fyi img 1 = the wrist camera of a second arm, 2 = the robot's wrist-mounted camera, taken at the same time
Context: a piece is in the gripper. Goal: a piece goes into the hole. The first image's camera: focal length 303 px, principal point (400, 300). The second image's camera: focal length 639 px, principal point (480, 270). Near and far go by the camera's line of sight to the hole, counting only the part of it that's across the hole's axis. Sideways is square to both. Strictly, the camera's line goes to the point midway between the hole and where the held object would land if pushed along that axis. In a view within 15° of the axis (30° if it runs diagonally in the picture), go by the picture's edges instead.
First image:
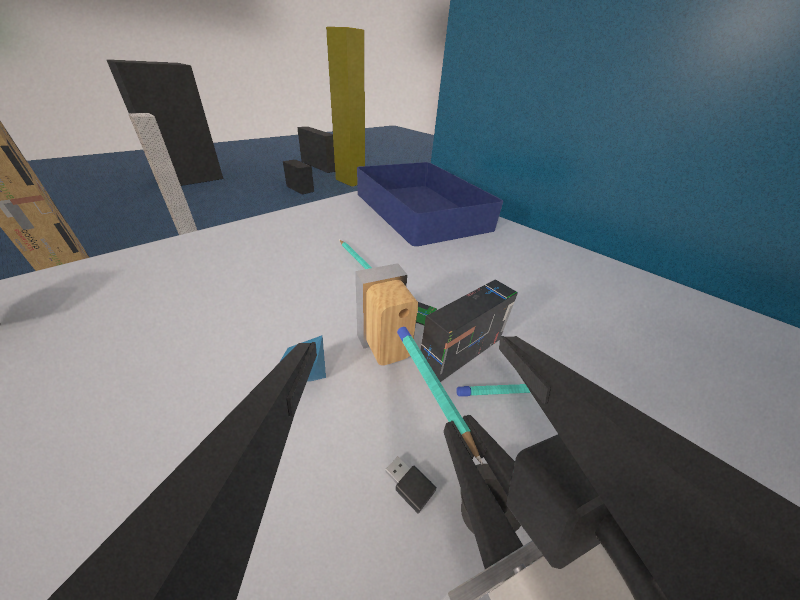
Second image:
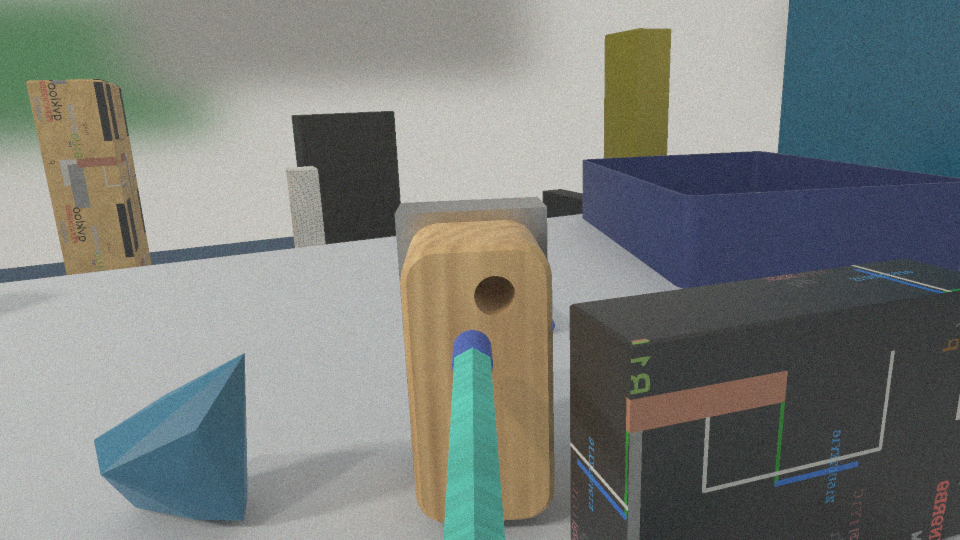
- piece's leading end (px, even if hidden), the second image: (472, 346)
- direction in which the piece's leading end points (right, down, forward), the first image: [-0.40, -0.60, 0.70]
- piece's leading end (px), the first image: (401, 329)
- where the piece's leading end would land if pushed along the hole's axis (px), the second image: (471, 332)
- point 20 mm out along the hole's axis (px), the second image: (501, 326)
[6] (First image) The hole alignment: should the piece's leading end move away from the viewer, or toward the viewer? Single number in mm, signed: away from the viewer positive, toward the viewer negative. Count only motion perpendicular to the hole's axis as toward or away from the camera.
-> -5
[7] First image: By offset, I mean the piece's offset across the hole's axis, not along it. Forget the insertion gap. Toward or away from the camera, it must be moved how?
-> Toward the camera
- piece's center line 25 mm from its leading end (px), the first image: (415, 352)
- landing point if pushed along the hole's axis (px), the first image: (396, 322)
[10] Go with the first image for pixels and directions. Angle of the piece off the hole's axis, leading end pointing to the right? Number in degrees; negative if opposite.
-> 1.4
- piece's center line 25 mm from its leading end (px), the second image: (472, 399)
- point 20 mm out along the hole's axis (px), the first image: (415, 329)
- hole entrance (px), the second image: (495, 296)
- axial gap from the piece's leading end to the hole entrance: 9 mm
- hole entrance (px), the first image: (404, 313)
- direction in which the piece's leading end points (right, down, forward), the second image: [-0.02, -0.26, 0.97]
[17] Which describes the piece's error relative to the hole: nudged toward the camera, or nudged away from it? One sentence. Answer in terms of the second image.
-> It's nudged away from the camera.
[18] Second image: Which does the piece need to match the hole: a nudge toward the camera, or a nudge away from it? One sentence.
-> It needs a nudge toward the camera.
